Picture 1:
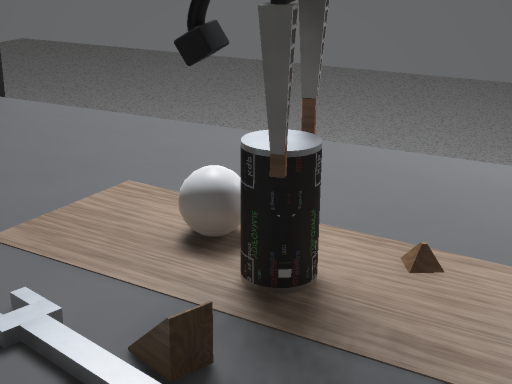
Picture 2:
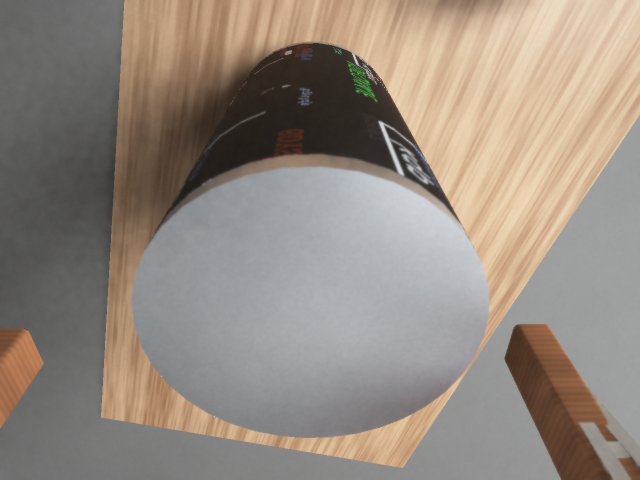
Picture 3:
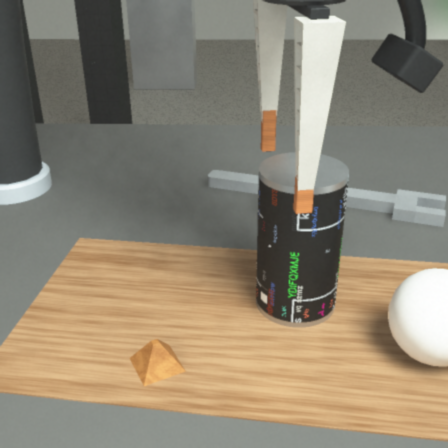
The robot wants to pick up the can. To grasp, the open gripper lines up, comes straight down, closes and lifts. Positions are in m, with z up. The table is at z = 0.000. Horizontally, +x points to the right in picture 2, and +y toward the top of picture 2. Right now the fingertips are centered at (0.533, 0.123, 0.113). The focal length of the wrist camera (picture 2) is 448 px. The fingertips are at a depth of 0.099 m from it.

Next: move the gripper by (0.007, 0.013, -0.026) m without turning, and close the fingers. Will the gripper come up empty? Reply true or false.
false

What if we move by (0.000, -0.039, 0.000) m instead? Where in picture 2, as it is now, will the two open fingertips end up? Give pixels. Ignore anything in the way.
(86, 453) and (475, 449)

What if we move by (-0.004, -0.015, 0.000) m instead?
(40, 392) and (475, 388)
